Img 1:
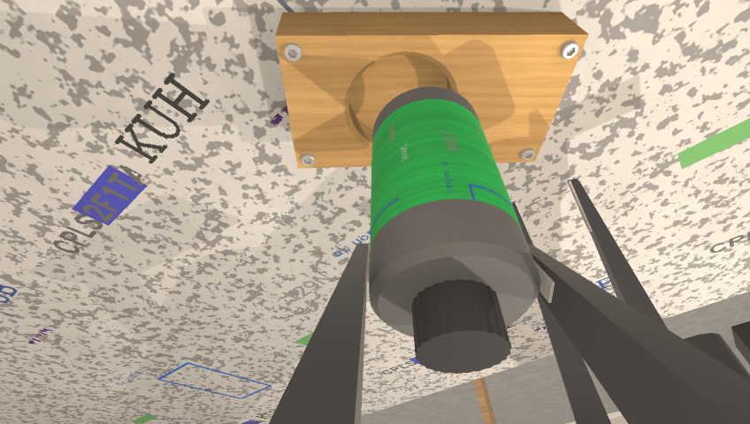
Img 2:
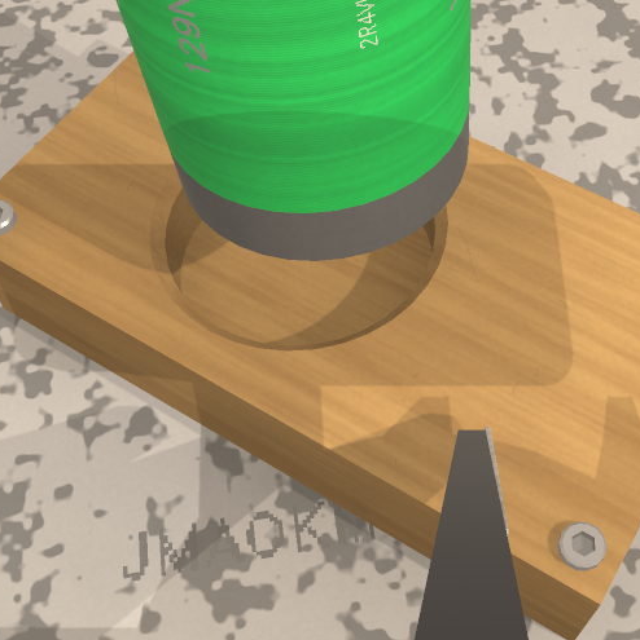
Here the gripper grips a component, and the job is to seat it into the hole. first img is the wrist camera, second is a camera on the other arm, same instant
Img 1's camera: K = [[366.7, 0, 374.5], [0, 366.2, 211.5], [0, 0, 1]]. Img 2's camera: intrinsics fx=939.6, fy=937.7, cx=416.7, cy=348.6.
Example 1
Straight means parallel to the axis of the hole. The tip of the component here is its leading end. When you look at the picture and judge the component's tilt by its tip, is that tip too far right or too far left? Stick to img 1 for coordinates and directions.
The tip is too far right.

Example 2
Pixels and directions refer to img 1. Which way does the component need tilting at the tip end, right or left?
Left

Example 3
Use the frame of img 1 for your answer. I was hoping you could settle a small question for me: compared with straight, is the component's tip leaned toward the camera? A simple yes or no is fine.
No

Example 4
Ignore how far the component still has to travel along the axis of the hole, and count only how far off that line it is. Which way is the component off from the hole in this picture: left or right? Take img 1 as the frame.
right
